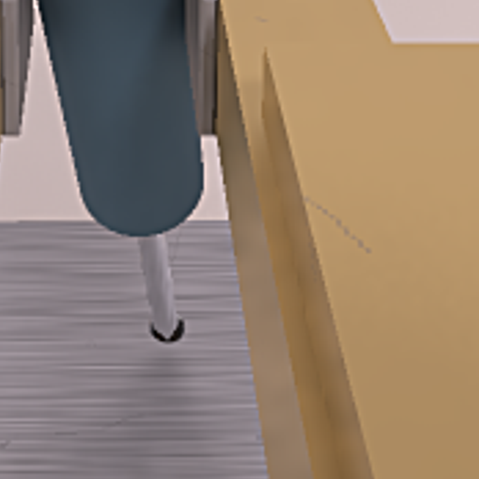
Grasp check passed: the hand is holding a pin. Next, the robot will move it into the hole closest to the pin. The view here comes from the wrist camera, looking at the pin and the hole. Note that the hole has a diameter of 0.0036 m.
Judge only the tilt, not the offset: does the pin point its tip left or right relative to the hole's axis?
Right
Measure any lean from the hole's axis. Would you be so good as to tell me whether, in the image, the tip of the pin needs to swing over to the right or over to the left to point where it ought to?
It needs to swing 5° over to the left.
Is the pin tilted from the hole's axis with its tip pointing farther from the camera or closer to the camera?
Farther
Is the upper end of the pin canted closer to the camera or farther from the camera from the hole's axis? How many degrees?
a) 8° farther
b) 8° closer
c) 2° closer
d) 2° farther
b
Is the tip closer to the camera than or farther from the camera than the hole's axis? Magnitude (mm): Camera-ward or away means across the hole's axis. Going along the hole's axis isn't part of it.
Closer, 2.4 mm
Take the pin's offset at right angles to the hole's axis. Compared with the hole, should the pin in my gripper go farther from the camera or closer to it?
It should go farther from the camera.
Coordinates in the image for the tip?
(167, 337)
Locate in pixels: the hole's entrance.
(167, 327)
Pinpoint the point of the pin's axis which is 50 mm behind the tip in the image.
(124, 73)
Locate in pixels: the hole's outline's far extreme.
(168, 312)
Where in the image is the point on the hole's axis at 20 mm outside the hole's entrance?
(172, 213)
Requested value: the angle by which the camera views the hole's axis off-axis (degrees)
33°
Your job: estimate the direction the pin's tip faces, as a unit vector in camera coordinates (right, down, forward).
[0.11, 0.65, 0.75]
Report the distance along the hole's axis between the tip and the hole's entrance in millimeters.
1.8 mm
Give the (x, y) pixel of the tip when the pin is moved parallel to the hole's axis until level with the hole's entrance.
(167, 347)
